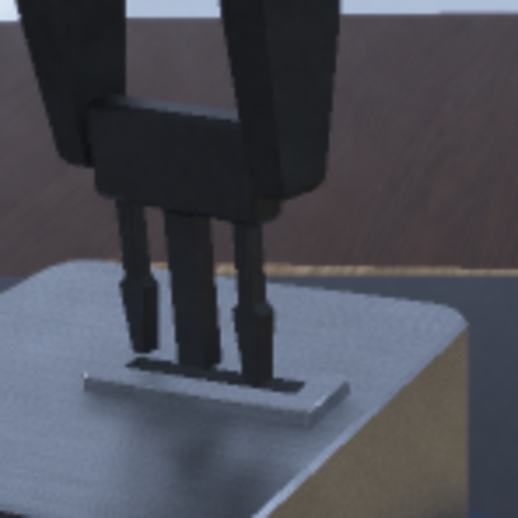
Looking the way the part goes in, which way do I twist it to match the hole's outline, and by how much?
Counterclockwise, 13.4°

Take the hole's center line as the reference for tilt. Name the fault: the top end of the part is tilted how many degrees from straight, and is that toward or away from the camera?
2.3 degrees away from the camera

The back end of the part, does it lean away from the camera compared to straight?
Yes

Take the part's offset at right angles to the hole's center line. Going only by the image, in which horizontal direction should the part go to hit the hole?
Rightward

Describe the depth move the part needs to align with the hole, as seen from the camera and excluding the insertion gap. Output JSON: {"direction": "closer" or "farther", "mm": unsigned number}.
{"direction": "farther", "mm": 3}

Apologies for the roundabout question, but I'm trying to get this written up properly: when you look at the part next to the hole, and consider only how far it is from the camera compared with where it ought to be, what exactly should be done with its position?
Move it farther from the camera

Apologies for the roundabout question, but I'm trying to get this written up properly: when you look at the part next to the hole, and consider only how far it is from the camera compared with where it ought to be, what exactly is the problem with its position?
It's too close to the camera
